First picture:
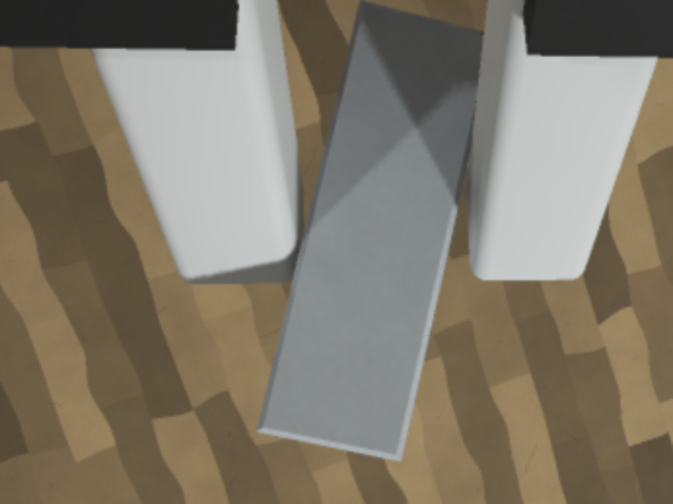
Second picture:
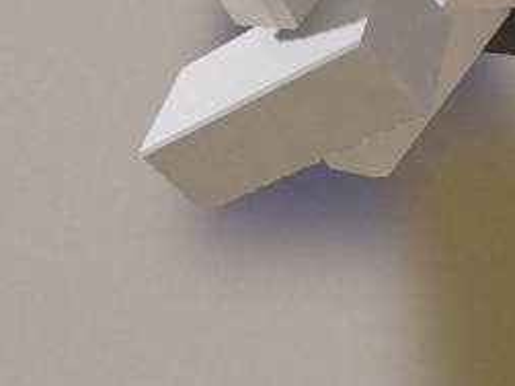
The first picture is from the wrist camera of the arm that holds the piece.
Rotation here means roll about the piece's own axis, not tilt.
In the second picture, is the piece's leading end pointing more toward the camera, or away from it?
Toward
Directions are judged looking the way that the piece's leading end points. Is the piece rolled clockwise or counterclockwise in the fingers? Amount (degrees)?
Clockwise, 14°
